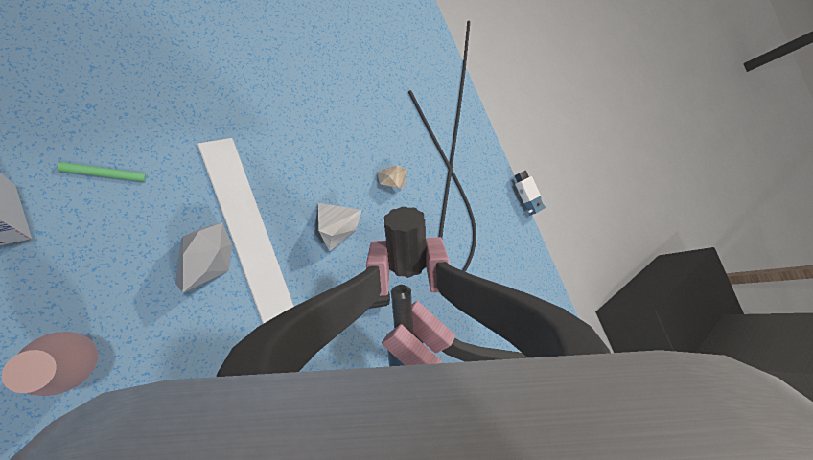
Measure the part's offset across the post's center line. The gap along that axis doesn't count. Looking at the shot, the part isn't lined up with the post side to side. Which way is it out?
Right
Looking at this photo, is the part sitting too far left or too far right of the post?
It's sitting too far right.
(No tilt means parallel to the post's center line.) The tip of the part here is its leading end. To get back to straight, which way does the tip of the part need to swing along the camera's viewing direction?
Toward the camera
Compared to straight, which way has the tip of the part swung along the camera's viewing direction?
Away from the camera
